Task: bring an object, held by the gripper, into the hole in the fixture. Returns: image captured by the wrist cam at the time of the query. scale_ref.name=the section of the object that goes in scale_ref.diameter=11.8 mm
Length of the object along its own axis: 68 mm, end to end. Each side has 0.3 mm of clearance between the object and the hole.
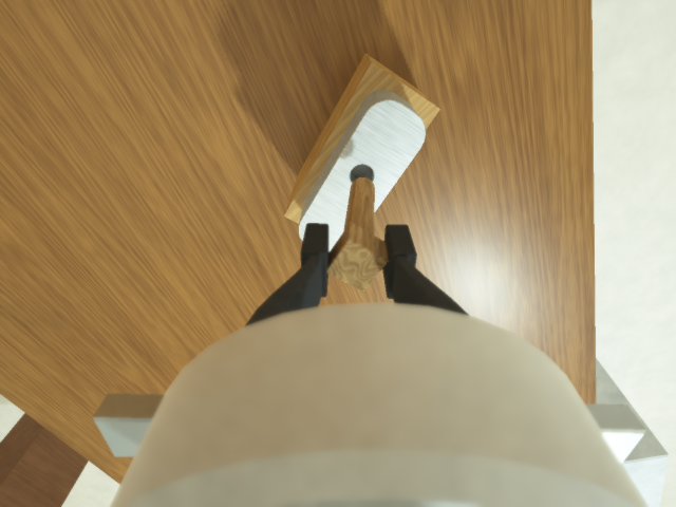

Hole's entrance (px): [361, 176]
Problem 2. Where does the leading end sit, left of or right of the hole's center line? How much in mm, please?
0.2 mm left
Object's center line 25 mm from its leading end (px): [360, 210]
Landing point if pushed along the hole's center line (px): [361, 176]
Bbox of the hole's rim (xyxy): [350, 164, 373, 187]
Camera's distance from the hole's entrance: 19.5 cm
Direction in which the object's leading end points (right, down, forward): [0.09, -0.53, 0.84]
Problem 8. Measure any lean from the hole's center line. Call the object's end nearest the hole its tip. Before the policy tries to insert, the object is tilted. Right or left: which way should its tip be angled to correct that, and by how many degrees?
Left, 4 degrees
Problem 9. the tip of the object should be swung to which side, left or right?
left
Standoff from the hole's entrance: 15.8 mm
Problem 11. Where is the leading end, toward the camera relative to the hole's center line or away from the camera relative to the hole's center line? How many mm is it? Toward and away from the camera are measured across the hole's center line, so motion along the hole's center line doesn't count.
0.1 mm away
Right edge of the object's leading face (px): [372, 187]
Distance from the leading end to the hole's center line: 0.2 mm
